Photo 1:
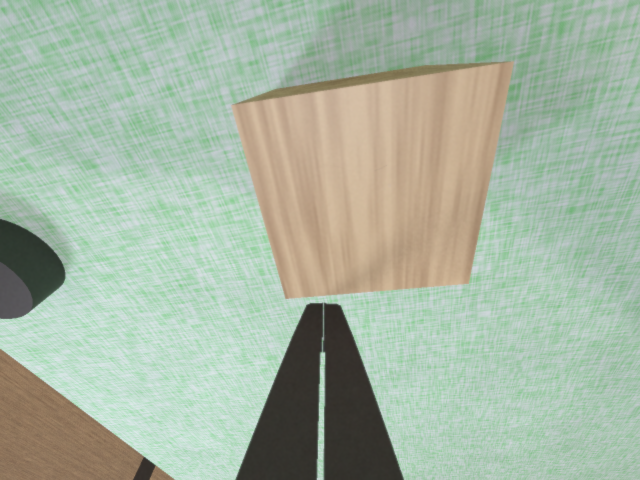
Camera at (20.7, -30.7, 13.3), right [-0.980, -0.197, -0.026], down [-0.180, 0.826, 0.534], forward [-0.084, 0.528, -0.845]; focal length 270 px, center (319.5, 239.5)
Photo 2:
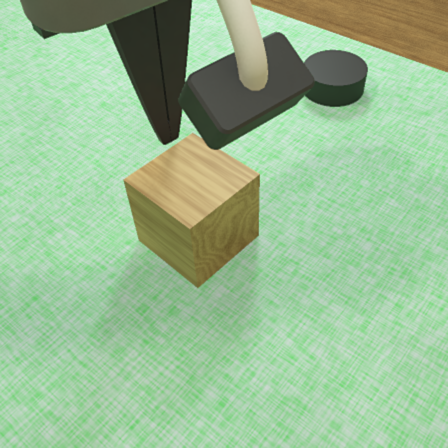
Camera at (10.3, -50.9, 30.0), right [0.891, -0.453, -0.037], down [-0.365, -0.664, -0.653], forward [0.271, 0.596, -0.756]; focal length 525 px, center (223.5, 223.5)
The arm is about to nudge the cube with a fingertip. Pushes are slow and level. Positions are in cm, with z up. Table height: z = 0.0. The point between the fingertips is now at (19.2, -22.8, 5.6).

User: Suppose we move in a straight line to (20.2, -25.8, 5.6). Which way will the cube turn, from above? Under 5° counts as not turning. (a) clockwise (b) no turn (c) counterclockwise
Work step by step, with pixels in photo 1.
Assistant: The push goes from (323, 307) to (310, 240).
In photo 1, it goes mostly up.
The center of mass is at (359, 174). Projected to the push's height, it's at (367, 200).
The push's line passes left of the center of mass.
Pushing up, left of the center of mass, turns it clockwise.
Answer: a

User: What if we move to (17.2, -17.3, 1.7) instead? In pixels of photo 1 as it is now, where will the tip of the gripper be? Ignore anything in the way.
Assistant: (337, 327)

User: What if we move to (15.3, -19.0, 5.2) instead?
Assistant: (384, 366)
